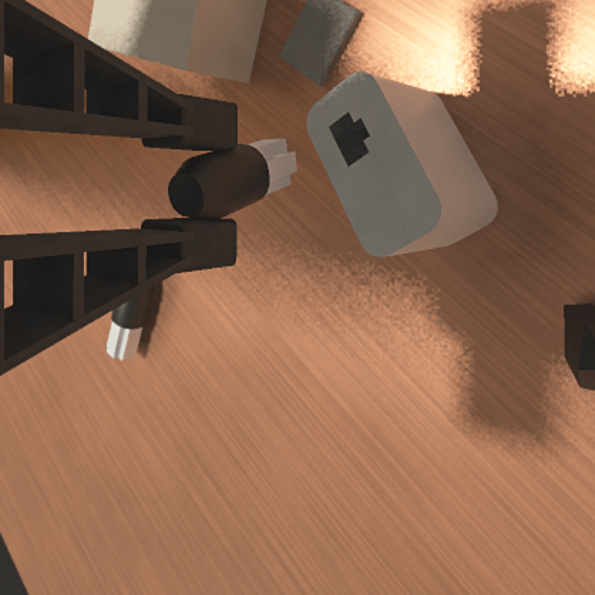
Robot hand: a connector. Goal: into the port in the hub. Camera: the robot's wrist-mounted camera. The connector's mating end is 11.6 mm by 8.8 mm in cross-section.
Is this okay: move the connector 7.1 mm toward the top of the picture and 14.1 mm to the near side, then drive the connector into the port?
Not yet. Swing the connector's tail end 12° toward the top of the picture and 10° to the far side, pivoting on its tip. Twist it 31° counterclockwise, as seen from its tail end. Then make that move, and push it straight in.
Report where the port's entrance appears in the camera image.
[348, 139]
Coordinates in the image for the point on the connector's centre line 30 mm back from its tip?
[206, 187]
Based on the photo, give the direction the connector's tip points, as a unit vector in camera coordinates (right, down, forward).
[0.49, -0.23, 0.84]
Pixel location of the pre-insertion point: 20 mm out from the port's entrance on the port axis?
[300, 133]
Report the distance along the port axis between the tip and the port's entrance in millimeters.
9.9 mm
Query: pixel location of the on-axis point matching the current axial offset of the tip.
[325, 136]
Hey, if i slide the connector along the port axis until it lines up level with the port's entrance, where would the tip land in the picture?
[301, 163]
